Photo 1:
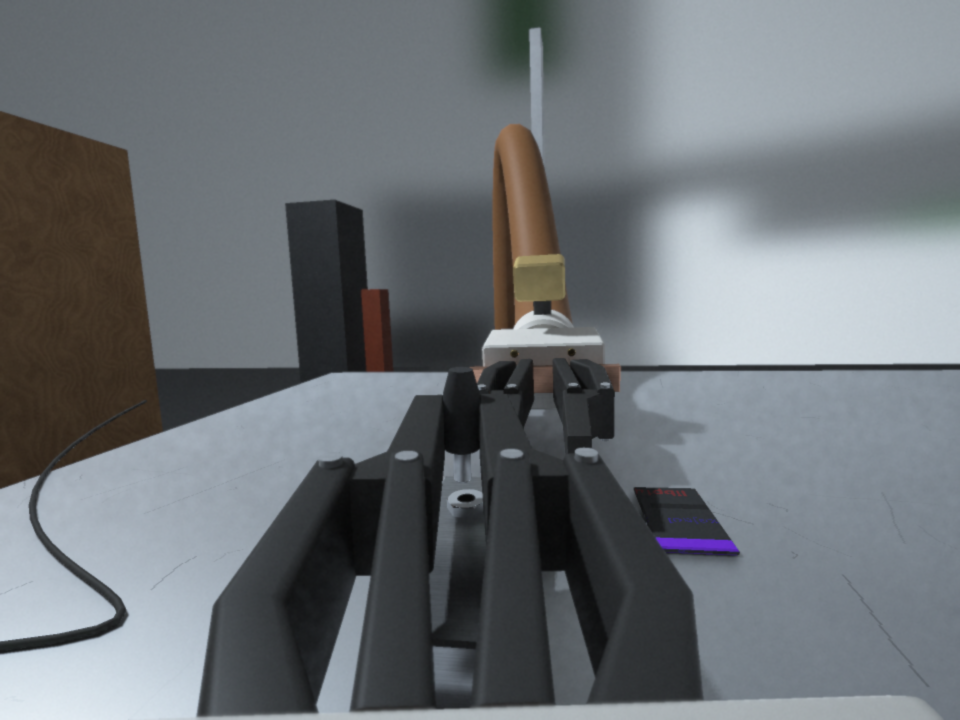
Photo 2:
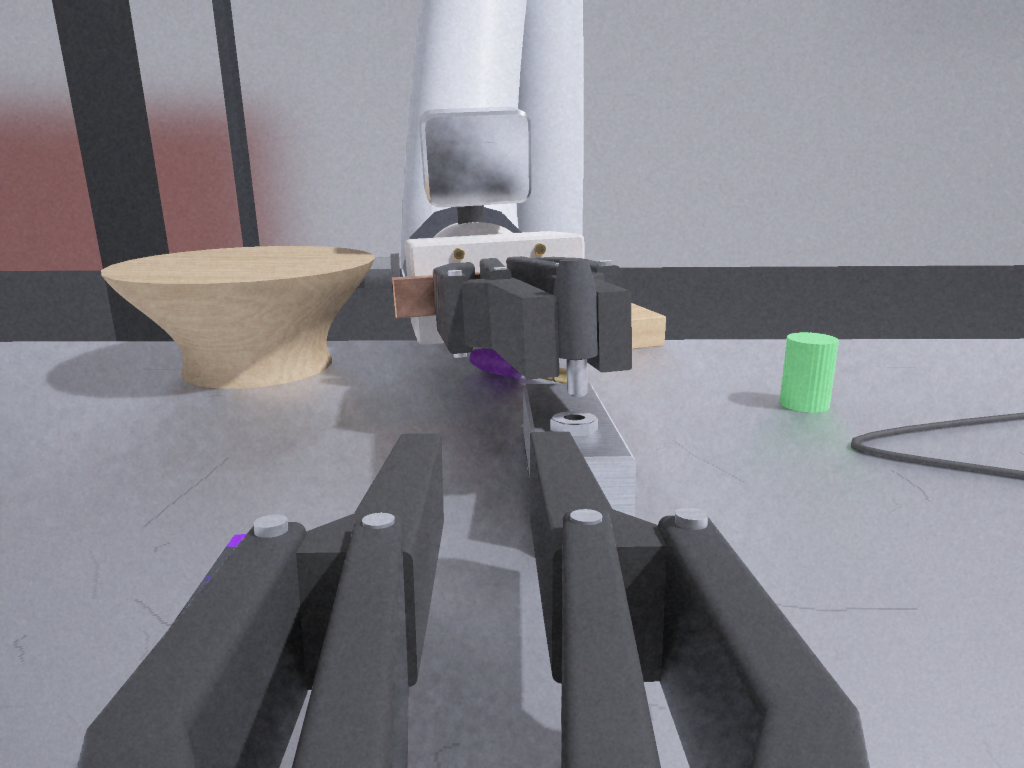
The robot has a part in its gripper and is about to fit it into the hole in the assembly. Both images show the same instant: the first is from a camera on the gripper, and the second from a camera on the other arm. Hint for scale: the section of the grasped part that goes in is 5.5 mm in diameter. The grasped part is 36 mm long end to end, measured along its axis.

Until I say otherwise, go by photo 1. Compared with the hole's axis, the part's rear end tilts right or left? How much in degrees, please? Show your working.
Leading end at (462, 480)
30 mm back along its center line: (461, 388)
If it were straight, that would be at (457, 388)
The difference has a component of 4.0 px right
At about 3.32 px/mm, that's 4.0 / 3.32 = 1.2 mm
Its rear end leans asin(1.2 / 30) = 2° that way, so its leading end points left
So: 2 degrees right
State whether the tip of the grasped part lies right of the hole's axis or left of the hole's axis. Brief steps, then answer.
Leading end at (462, 480), hole at (466, 498)
Gap along the axis ≈ 6.2 mm
Pushed straight in, it lands at (463, 498)
Its miss has a component of 2.8 px left
Scale that way ≈ 3.15 px/mm
Offset = 2.8 / 3.15 = 0.9 mm
So: left
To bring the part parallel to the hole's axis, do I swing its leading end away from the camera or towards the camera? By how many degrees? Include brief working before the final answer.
If it were straight, the part would be seen about 64° from end-on
It's seen about 64° from end-on
Its rear end leans 64 - 64 = 0°
So: 0 degrees
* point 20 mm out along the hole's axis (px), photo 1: (462, 439)
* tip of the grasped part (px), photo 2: (577, 395)
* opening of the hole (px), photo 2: (574, 417)
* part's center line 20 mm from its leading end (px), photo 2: (575, 321)
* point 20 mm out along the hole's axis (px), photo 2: (575, 344)
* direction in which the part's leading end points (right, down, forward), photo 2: [0.05, 0.97, 0.24]
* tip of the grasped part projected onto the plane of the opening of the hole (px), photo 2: (577, 417)
